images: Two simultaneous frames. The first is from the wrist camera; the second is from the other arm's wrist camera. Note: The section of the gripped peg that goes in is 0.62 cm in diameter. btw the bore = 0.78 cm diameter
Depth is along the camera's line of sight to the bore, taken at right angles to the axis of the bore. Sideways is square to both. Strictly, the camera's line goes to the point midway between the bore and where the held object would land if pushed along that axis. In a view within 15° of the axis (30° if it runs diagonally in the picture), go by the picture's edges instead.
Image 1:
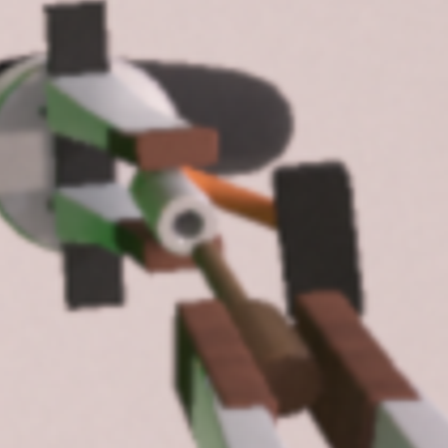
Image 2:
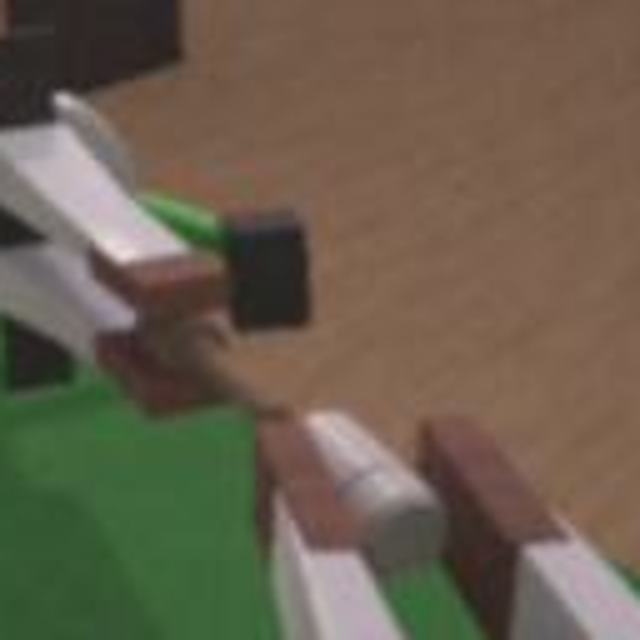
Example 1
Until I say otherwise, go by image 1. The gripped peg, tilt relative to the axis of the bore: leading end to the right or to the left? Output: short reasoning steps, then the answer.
Leading end at x=203, y=250
50 mm back along its center line: x=272, y=365
If it were straight, that would be at x=292, y=365
The difference has a component of 20.3 px to the left
At about 5.44 px/mm, that's 20.3 / 5.44 = 3.7 mm
Its back end leans asin(3.7 / 50) = 4° that way, so its leading end points to the right
So: Right
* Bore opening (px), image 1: x=188, y=225
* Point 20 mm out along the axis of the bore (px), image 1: x=216, y=261
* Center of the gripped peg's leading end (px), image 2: x=279, y=420
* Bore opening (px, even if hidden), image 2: x=318, y=450
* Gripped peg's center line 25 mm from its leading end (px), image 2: x=221, y=370
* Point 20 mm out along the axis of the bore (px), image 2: x=265, y=397
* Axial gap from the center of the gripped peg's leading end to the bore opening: 11.4 mm
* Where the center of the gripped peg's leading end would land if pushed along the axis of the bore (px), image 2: x=310, y=451
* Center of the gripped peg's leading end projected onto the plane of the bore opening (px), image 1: x=187, y=231
